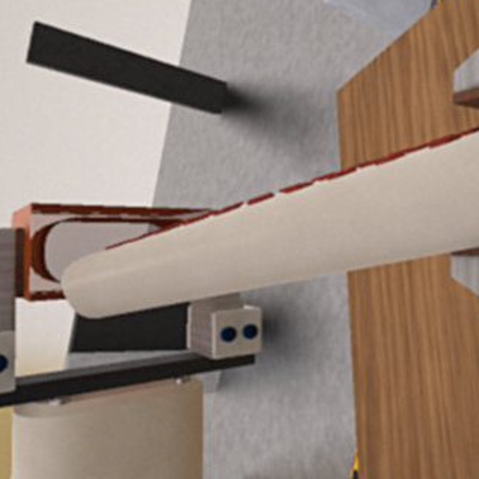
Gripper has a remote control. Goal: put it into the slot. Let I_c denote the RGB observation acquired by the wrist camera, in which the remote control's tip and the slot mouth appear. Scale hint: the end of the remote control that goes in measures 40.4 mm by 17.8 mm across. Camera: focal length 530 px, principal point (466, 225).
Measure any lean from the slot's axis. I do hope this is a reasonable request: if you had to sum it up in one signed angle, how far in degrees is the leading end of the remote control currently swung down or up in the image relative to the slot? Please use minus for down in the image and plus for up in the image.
-9°

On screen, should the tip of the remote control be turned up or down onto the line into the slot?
up

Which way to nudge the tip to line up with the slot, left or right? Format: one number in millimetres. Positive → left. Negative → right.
-1

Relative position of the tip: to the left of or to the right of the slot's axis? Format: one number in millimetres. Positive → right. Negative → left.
-1

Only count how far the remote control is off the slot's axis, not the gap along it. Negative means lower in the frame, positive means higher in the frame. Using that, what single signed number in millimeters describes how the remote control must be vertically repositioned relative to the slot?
+6 mm

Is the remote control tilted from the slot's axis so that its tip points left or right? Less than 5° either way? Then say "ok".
Left

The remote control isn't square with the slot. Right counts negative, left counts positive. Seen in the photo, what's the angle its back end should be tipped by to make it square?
14°

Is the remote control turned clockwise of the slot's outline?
No.

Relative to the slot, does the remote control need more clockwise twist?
Yes.
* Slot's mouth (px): (133, 250)
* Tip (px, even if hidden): (135, 270)
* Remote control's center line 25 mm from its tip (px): (182, 257)
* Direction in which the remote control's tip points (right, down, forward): [-0.84, 0.18, 0.51]
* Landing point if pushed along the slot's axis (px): (130, 269)
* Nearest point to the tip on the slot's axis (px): (138, 250)
